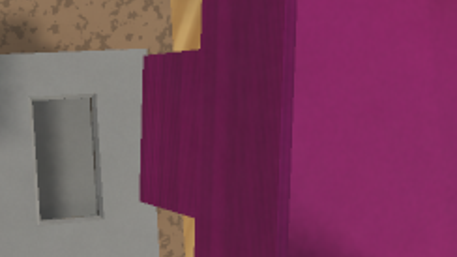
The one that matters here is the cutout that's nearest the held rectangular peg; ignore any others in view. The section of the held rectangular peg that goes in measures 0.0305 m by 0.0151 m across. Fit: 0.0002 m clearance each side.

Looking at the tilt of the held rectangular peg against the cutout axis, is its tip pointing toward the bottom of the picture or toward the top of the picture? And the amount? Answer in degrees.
1 degree up
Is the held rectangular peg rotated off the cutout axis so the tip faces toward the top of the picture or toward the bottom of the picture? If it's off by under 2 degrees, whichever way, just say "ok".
ok
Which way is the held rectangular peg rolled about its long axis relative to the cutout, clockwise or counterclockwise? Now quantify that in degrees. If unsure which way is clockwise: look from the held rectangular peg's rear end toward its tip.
5 degrees clockwise
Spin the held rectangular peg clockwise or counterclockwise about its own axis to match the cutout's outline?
Counterclockwise
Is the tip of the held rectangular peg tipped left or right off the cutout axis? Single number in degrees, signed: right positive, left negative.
-6
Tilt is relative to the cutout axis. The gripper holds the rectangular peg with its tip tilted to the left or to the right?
The tip is tilted to the left.
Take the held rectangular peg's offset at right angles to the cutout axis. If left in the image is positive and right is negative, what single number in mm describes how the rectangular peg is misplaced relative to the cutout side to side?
-14.7 mm
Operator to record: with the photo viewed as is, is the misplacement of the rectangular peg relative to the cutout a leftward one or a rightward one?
Rightward
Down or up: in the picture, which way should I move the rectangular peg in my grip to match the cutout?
down
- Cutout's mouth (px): (66, 159)
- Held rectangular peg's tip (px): (173, 129)
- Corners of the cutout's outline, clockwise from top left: (32, 100), (92, 97), (100, 216), (40, 222)
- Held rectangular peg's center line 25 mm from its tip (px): (229, 134)
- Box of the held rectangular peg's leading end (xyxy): [139, 55, 207, 201]
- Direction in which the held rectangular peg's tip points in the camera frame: [-0.40, -0.06, 0.91]
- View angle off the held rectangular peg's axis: 25 degrees
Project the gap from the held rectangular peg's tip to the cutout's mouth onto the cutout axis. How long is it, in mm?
Unclear when looking along the axis: about 25 to 48 mm. A look from the side would settle it.
